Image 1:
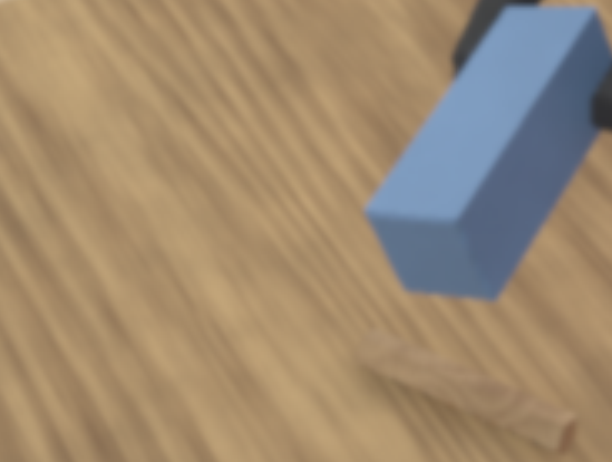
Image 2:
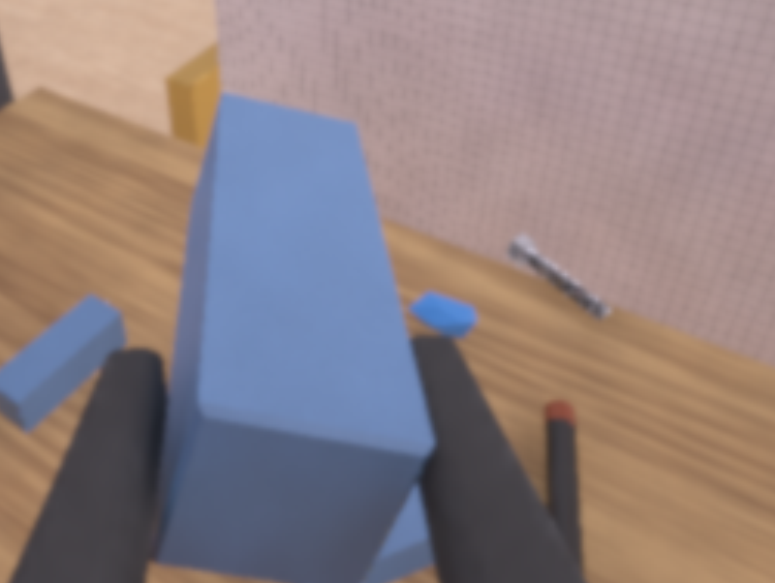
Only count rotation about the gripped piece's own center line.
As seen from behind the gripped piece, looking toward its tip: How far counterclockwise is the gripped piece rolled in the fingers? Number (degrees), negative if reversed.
-18
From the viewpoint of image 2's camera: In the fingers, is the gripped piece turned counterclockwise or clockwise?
clockwise
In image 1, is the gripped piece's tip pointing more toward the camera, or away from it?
toward
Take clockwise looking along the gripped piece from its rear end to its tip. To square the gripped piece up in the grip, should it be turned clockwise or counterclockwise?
counterclockwise
